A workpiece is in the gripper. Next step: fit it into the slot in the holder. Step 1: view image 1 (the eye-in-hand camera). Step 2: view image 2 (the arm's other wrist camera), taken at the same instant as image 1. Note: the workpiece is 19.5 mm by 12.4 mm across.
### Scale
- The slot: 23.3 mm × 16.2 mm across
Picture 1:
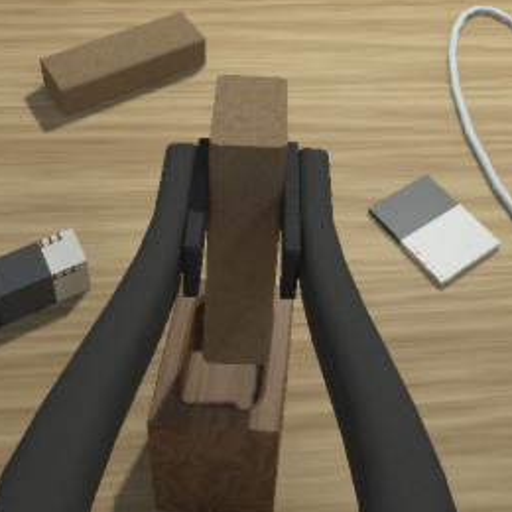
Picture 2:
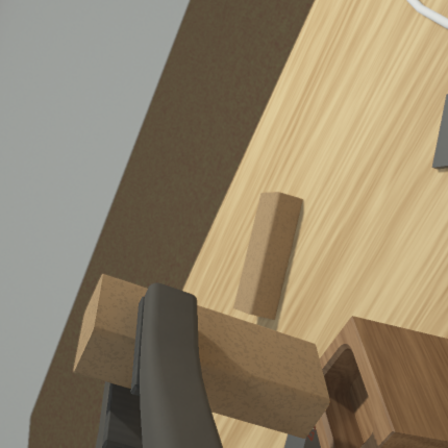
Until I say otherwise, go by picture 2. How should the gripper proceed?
Swing the workpiece's rear end 6 degrees toward the bottom of the picture and 4 degrees nearer to the camera, pivoting on its tip. Roll it 5 degrees clockwise, as seen from its rear end. Move the workpiece 1.5 mm toward the bottom of the picture and 1.8 mm further from the camera. Then push it straight in.

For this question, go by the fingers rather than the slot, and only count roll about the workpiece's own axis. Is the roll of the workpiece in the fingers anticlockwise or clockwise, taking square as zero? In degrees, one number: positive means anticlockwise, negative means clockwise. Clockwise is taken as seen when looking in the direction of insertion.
0
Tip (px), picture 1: (238, 321)
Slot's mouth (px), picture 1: (226, 348)
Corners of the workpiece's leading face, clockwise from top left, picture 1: (210, 281), (270, 283), (268, 364), (202, 363)
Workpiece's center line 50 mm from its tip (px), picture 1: (250, 119)
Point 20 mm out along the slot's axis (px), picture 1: (226, 290)
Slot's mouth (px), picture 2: (342, 402)
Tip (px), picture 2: (309, 389)
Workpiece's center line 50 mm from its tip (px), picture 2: (99, 324)
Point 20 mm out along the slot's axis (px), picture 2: (266, 388)
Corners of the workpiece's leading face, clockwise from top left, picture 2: (315, 340), (331, 403), (303, 441), (290, 377)
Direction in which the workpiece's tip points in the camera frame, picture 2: [0.91, 0.34, 0.25]
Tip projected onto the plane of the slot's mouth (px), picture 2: (347, 396)
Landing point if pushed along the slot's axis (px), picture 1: (237, 350)

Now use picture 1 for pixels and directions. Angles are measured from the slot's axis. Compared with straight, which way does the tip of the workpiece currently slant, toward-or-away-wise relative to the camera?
Toward the camera

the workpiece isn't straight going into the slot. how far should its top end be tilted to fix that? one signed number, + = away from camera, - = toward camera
-7°
